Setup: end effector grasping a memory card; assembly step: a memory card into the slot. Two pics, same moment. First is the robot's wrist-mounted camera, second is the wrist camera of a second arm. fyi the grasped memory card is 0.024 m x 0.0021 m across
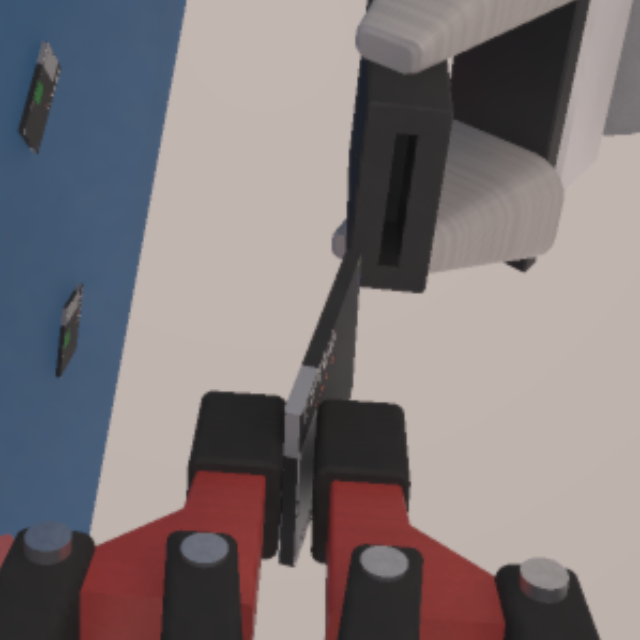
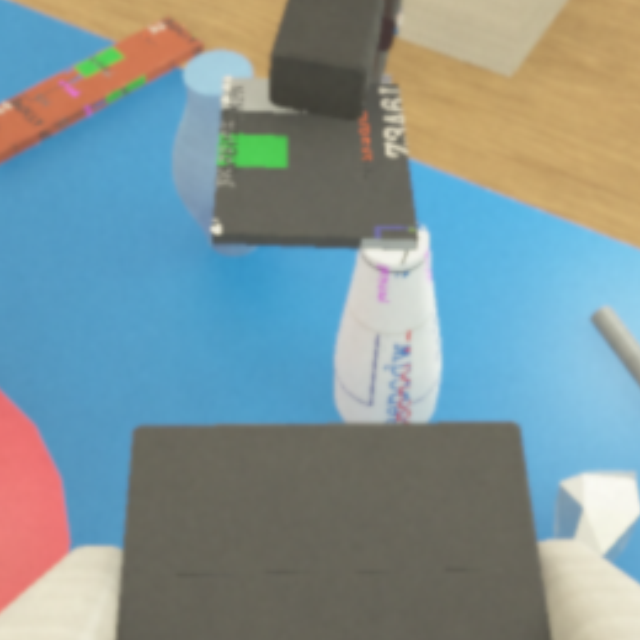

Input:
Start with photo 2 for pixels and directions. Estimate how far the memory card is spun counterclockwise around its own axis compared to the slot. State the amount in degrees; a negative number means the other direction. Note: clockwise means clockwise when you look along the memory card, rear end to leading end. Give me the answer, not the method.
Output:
3
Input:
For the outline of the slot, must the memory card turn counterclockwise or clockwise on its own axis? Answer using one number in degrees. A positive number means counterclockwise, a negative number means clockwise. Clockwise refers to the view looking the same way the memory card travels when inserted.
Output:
-3
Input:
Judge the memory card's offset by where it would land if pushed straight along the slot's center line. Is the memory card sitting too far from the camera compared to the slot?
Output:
Yes
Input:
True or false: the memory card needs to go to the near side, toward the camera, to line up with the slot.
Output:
True
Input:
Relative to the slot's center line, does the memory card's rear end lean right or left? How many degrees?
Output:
0 degrees
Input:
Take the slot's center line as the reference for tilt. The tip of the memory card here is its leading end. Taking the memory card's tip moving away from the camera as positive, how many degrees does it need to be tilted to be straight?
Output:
12°
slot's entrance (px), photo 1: (397, 202)
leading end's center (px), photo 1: (349, 321)
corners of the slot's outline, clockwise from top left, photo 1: (396, 133), (417, 135), (397, 267), (377, 265)
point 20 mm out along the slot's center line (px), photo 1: (399, 282)
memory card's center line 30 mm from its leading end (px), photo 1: (293, 479)
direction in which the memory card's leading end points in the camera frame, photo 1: [0.28, -0.41, 0.87]
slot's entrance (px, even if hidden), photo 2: (325, 452)
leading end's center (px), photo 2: (315, 242)
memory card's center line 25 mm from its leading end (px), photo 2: (311, 115)
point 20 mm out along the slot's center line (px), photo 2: (319, 278)
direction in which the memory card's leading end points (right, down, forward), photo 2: [0.01, 0.67, -0.74]
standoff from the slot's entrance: 2.97 cm
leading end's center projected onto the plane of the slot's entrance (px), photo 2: (322, 482)
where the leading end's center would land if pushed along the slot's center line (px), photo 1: (352, 198)
